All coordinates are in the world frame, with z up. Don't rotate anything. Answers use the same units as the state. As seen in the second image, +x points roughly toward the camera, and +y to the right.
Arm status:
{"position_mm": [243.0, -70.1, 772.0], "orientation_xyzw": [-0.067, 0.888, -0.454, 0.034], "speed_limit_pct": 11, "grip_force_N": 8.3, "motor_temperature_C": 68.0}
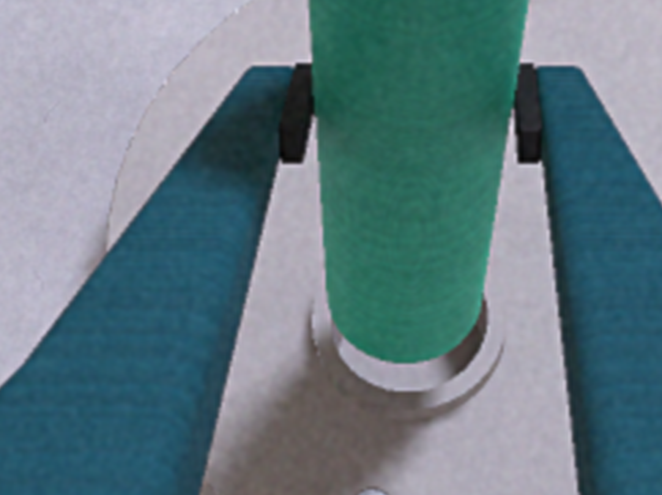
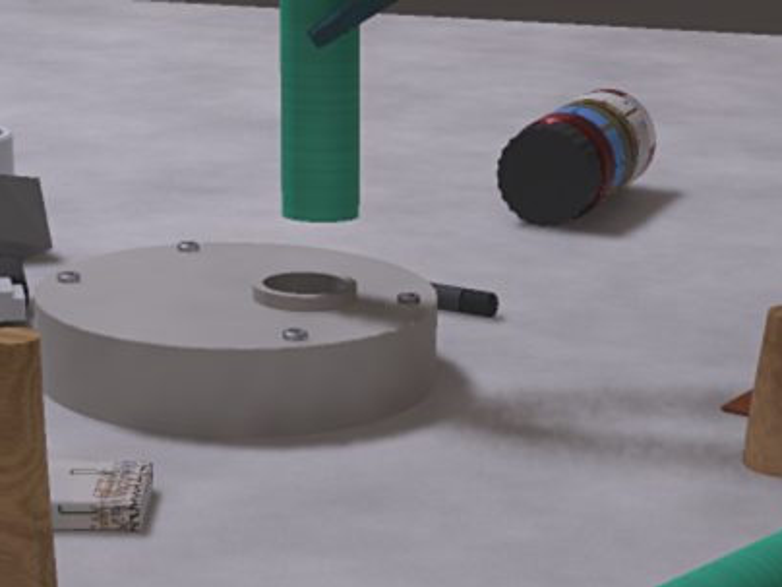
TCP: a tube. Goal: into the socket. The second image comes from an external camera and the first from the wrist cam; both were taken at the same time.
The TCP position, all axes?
[243.0, -70.1, 772.0]
